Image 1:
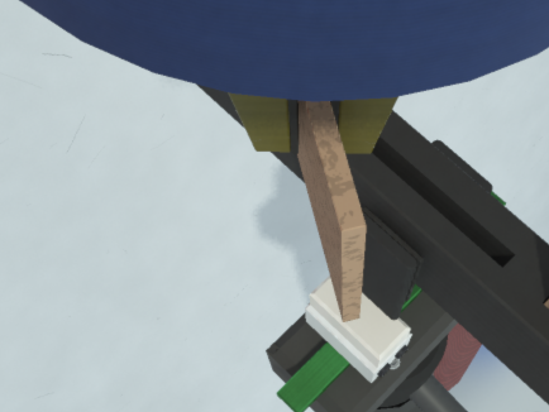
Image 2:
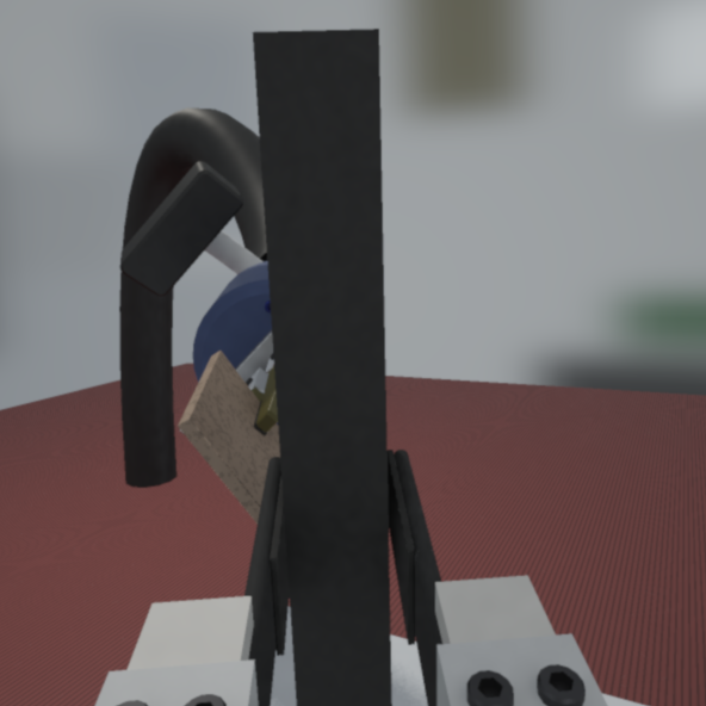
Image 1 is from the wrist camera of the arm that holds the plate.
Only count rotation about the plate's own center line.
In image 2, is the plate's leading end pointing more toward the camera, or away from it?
Toward
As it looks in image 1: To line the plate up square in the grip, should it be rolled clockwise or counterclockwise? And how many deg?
Clockwise, 14 degrees
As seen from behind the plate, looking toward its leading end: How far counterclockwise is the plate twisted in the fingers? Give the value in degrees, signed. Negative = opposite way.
14
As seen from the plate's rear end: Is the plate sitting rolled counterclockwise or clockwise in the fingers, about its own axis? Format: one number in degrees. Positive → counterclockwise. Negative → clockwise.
14
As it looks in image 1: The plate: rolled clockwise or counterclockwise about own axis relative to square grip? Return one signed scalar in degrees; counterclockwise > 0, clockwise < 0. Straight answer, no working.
14
